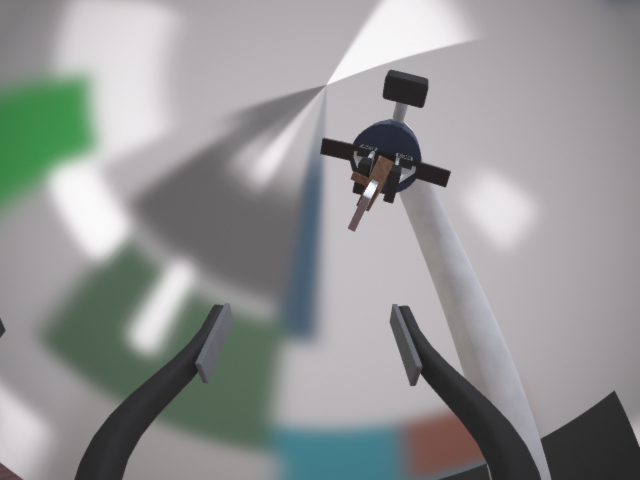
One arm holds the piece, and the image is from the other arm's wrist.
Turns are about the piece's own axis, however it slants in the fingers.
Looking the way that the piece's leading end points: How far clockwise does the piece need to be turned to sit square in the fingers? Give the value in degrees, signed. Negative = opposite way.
11

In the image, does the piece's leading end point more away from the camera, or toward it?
toward
